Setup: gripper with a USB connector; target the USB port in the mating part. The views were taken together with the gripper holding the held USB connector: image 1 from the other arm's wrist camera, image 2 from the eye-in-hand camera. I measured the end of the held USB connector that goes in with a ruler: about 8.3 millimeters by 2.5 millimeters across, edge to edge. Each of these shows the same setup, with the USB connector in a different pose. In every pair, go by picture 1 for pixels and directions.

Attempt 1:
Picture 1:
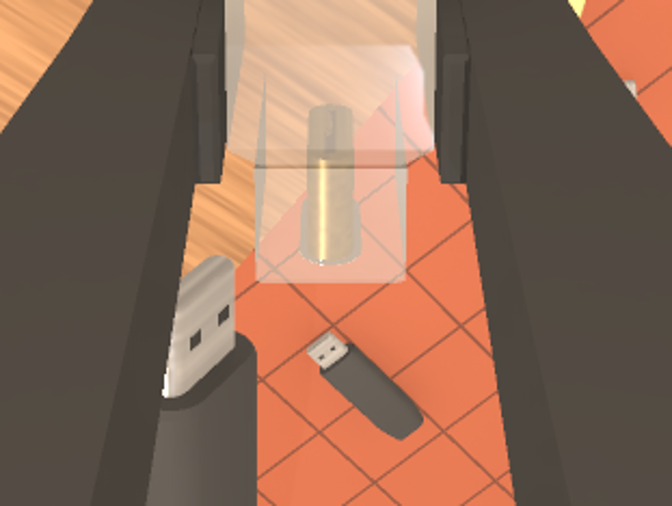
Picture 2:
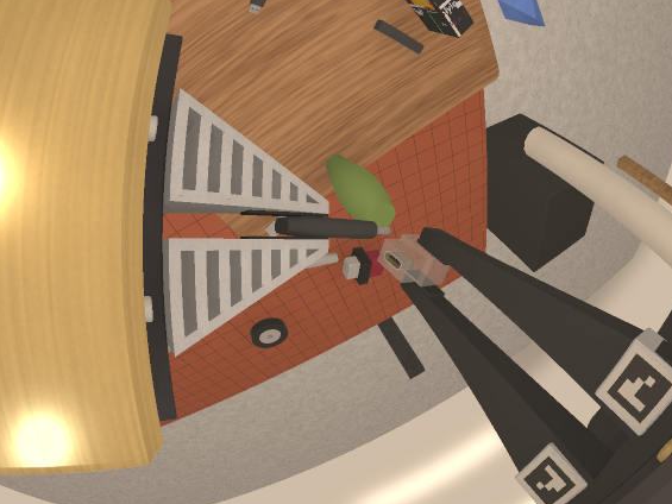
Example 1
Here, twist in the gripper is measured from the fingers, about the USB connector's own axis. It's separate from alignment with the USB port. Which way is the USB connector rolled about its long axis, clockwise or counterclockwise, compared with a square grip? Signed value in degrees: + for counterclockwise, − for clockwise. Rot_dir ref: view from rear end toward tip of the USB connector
0

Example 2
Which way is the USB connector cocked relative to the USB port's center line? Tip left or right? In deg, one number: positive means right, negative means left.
1

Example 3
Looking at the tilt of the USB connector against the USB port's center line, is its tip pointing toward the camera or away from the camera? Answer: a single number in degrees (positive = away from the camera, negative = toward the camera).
-1

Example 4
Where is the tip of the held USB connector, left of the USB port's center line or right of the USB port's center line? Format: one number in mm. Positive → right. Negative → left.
-9.5

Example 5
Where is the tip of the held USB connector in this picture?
(194, 281)

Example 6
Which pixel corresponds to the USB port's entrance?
(330, 226)

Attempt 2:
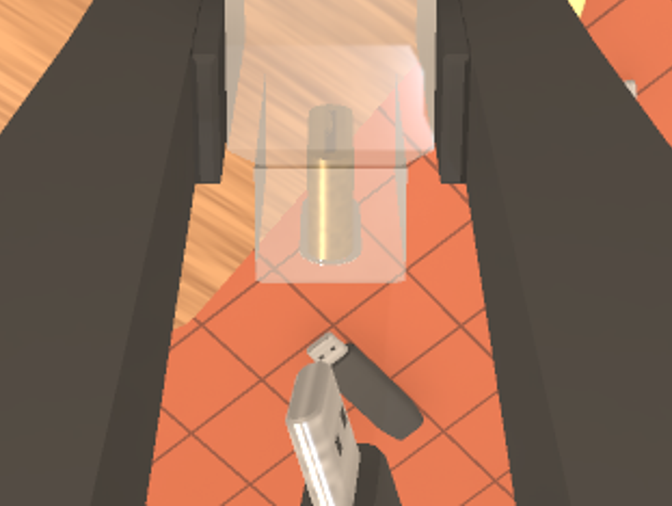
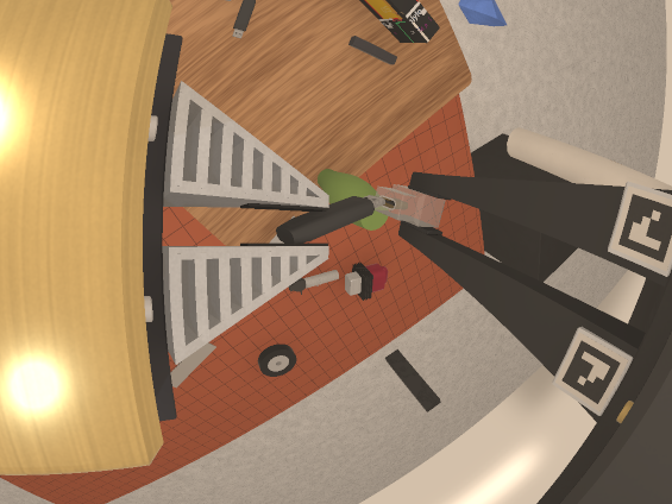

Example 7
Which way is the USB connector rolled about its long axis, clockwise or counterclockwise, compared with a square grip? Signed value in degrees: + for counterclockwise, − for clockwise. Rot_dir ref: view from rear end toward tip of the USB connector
-15

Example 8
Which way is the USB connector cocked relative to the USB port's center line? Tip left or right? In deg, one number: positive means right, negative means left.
-18

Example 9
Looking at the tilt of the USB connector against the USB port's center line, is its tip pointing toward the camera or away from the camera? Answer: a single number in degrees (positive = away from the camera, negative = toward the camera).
10

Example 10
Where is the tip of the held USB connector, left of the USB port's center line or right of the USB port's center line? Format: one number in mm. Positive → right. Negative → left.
-1.6

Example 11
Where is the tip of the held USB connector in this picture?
(307, 389)

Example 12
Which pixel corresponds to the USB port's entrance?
(330, 226)

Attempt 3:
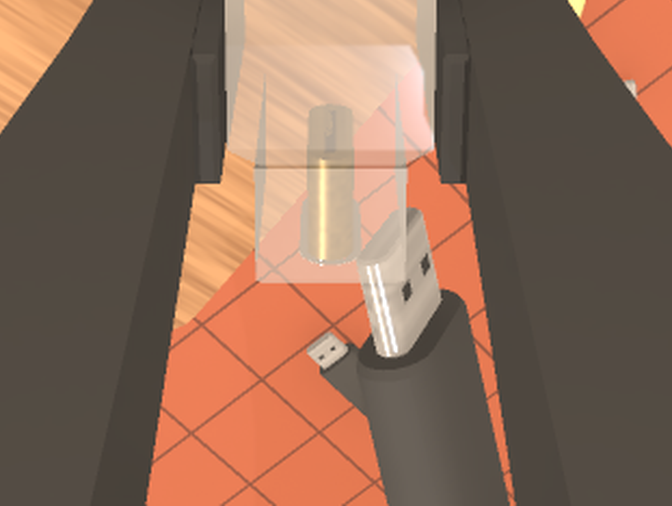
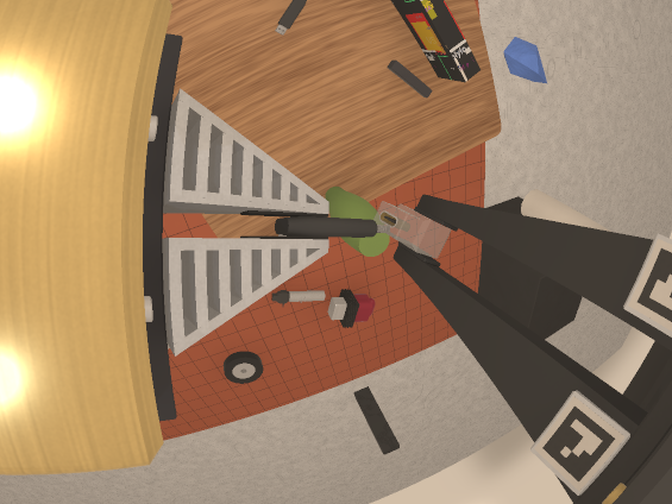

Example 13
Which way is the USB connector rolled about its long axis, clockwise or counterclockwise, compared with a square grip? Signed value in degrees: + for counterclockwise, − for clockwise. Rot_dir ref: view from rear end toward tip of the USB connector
0

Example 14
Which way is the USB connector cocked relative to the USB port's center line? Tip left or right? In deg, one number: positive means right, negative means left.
-13

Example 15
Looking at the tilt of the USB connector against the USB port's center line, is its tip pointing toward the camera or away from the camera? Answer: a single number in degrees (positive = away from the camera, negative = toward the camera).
4

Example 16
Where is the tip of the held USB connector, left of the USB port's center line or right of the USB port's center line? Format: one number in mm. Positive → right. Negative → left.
4.0

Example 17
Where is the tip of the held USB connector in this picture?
(389, 232)

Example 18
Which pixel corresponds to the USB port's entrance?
(330, 226)

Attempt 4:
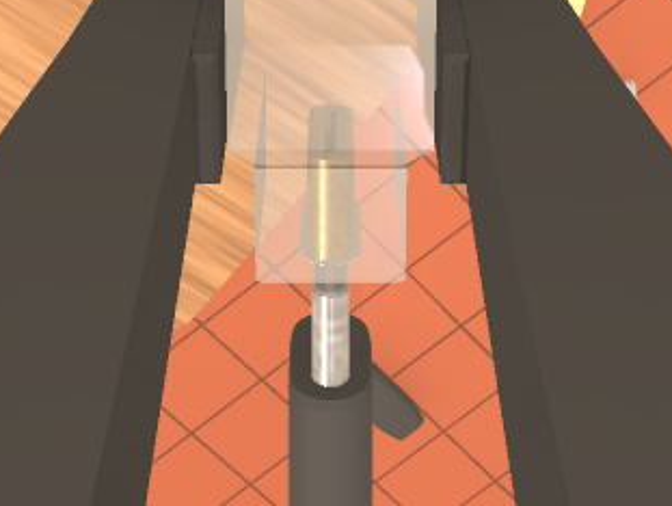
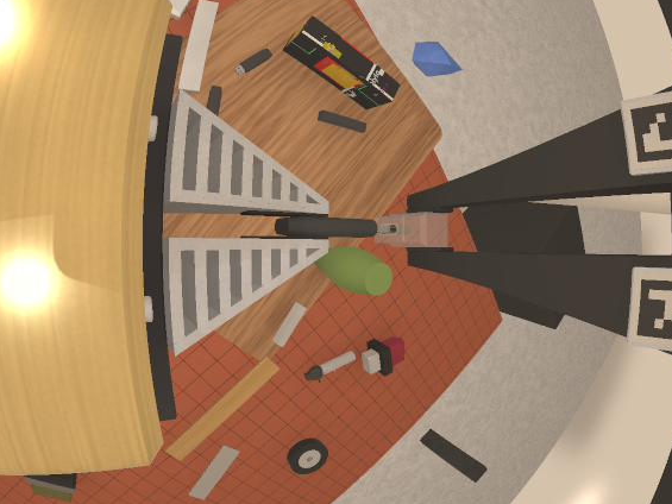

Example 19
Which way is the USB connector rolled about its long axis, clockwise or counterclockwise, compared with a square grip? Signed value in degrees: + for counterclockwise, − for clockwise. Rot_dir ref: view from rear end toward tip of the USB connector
0

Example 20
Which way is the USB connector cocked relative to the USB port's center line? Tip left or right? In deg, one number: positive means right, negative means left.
0

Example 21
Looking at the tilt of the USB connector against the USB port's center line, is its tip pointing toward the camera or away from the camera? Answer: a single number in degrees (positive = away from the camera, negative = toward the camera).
0

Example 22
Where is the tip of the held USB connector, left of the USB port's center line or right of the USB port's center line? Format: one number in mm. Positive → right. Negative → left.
0.0

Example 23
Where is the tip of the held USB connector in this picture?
(330, 262)

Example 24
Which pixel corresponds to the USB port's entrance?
(330, 226)
